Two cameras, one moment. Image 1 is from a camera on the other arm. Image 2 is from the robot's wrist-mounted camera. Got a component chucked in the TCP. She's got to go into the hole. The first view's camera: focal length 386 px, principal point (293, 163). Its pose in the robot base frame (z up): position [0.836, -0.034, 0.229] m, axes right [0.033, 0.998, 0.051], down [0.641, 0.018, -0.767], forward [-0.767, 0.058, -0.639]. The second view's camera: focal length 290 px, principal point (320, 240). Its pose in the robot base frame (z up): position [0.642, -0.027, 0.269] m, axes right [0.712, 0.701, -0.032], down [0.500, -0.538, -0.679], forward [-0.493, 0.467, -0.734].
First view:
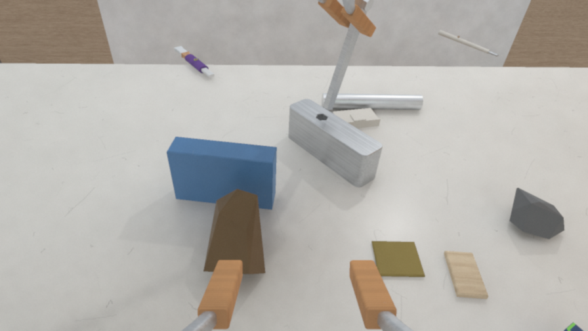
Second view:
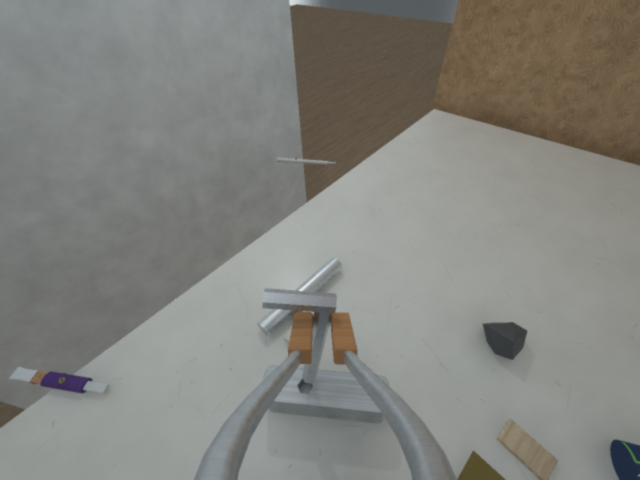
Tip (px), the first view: (327, 106)
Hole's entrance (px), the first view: (321, 116)
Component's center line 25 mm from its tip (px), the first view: (337, 77)
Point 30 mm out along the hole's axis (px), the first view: (325, 81)
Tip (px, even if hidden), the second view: (308, 377)
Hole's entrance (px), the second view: (305, 385)
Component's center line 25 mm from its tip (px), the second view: (313, 358)
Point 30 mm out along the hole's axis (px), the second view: (301, 369)
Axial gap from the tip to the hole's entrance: 9.2 mm
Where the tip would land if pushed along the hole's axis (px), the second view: (309, 382)
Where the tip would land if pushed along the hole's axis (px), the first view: (326, 117)

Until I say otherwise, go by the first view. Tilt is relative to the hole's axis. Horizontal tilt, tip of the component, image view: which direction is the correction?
Right

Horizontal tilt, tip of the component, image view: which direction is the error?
Left

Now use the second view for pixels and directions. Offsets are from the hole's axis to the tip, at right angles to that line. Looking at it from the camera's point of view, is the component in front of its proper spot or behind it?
behind

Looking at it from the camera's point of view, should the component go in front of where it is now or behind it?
front
